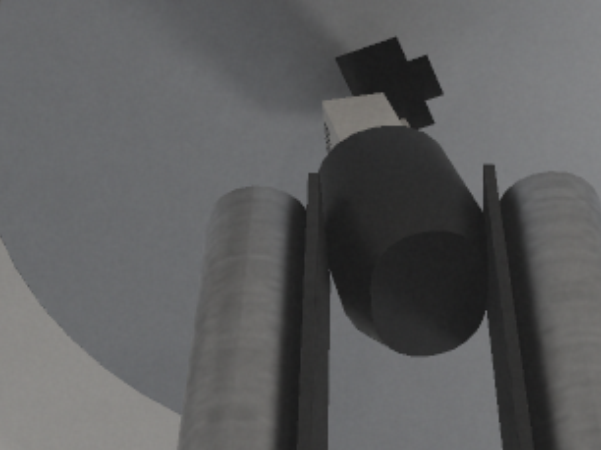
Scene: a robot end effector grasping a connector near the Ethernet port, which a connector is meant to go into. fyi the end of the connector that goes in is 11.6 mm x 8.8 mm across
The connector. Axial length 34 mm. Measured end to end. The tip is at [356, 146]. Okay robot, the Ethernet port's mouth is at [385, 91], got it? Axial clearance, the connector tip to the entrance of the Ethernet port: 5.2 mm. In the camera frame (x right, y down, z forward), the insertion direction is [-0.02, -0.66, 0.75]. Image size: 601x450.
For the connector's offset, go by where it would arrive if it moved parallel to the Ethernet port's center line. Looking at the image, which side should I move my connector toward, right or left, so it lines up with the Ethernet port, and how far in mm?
Right, 3 mm
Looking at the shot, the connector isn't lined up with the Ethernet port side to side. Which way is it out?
Left
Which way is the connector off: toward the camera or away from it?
Away from the camera, 4 mm.
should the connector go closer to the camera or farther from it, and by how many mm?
closer to the camera, 4 mm
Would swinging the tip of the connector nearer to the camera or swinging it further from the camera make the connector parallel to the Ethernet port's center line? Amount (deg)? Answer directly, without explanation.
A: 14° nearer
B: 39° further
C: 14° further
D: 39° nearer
A
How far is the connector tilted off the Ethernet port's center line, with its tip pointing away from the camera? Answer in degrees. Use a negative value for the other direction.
14
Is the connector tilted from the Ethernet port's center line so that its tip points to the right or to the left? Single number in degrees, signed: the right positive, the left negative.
-11
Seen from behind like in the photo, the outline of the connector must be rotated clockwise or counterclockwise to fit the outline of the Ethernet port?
counterclockwise
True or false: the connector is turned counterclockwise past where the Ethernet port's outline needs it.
False
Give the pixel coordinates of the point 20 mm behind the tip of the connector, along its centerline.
[394, 224]
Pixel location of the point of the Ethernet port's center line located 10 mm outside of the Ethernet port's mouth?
[387, 145]
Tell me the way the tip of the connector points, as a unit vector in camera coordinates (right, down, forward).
[-0.20, -0.45, 0.87]
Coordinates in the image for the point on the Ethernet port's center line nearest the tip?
[386, 119]
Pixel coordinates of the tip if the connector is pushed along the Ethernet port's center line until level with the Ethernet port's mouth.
[356, 118]
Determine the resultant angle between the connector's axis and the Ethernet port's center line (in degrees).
18°
